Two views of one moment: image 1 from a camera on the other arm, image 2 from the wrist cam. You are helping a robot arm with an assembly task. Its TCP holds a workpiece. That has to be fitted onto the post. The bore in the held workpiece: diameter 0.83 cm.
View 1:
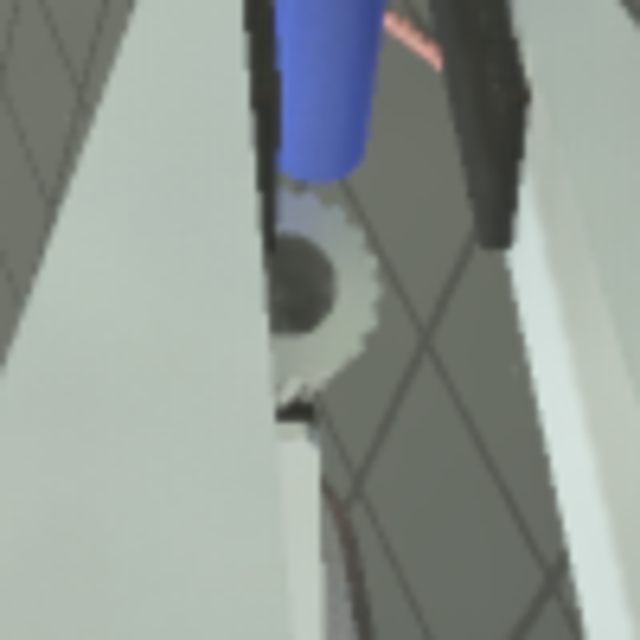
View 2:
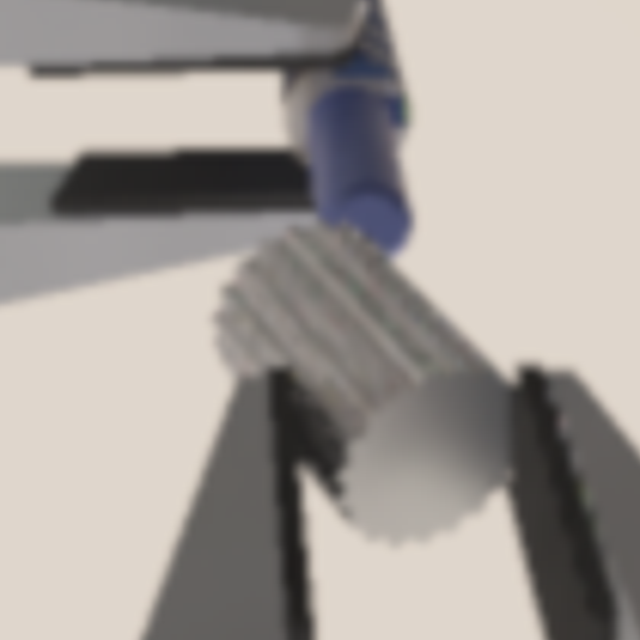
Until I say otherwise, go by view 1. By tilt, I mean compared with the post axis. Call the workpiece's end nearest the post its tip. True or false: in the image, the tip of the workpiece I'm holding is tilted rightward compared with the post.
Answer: True

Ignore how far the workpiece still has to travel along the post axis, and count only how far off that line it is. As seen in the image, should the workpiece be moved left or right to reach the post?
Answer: Right

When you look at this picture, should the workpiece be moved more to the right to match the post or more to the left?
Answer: right

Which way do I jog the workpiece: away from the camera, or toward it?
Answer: away

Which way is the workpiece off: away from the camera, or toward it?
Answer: toward

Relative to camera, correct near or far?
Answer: Far

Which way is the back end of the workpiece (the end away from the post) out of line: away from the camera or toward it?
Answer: Away from the camera

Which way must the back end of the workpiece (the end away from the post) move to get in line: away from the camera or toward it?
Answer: Toward it

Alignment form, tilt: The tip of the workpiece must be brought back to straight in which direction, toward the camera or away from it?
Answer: The tip must be brought back 22° away from the camera.
